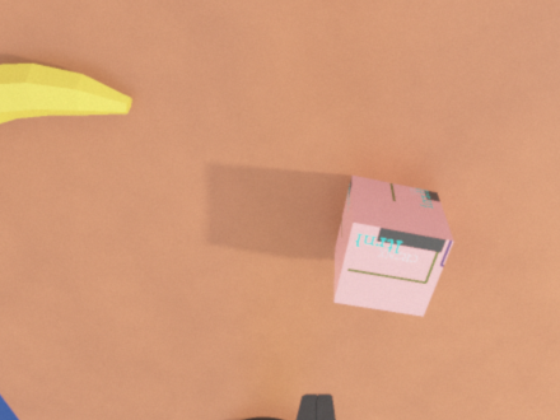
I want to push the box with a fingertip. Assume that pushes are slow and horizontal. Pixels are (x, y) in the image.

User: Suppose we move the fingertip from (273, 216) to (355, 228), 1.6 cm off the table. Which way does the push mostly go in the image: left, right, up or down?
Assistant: right

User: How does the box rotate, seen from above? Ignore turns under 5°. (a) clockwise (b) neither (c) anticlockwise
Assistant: b
